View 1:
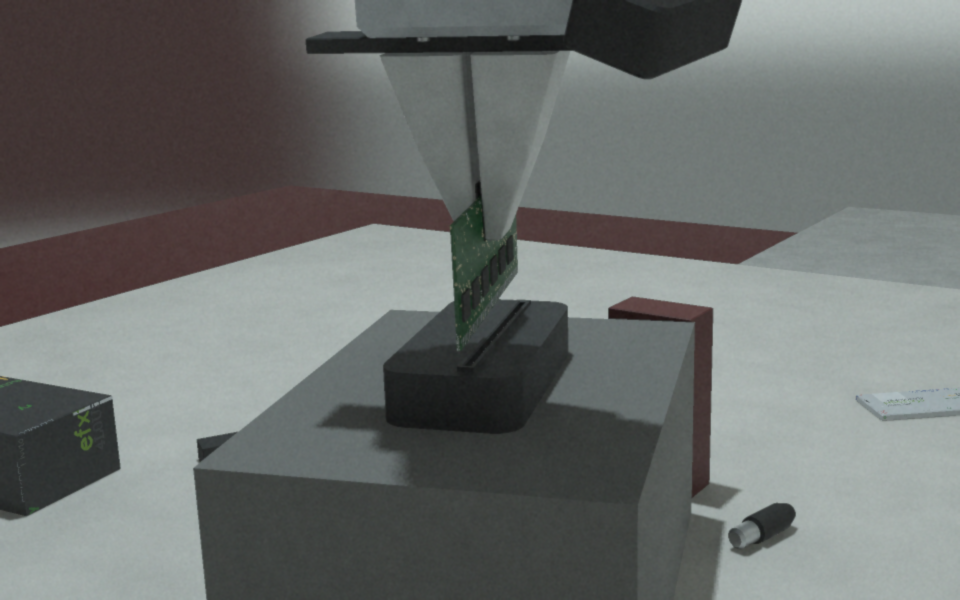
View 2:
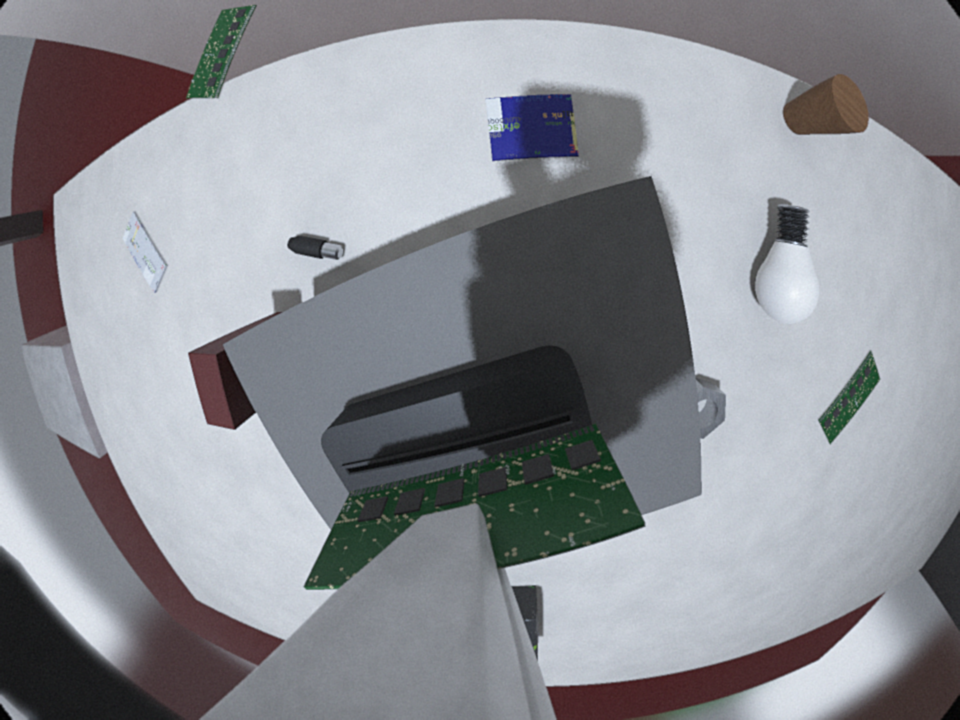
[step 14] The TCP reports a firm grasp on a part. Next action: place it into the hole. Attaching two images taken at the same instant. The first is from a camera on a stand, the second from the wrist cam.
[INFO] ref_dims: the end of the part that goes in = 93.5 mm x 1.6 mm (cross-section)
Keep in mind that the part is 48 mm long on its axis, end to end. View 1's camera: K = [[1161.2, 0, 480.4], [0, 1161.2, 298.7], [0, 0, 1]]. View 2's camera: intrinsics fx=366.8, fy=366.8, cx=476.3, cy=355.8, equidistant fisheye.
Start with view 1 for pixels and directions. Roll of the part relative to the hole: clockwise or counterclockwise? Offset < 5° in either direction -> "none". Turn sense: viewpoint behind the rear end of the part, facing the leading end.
none
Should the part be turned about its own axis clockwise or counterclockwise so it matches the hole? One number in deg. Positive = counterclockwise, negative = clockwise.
0
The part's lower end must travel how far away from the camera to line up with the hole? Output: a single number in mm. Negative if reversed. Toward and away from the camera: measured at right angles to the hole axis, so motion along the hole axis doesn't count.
8.0
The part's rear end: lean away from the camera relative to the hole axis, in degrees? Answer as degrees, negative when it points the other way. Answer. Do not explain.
-4
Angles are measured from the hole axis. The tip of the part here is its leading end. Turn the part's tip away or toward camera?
toward
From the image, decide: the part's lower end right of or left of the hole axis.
Left
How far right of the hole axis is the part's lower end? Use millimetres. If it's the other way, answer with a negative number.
-2.6
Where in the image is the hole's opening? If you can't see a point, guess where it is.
(497, 330)
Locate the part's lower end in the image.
(490, 308)
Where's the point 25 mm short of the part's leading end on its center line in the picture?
(487, 249)
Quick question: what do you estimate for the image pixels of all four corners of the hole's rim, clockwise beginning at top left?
(519, 301), (524, 301), (471, 364), (464, 364)
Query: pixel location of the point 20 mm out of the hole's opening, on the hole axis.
(496, 283)
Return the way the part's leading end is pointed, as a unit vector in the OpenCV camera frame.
[0.05, 0.94, 0.33]
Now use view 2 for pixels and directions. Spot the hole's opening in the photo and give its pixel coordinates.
(447, 450)
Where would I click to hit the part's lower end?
(464, 465)
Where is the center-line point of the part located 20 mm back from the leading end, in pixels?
(460, 503)
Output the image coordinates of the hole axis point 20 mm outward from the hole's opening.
(437, 484)
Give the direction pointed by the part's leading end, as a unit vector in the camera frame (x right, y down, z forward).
[0.04, -0.31, 0.95]
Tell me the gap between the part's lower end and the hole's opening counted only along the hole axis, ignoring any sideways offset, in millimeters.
11.6 mm
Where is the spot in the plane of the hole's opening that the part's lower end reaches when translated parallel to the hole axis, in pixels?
(468, 447)
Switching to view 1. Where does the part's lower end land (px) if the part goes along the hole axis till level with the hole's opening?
(491, 335)
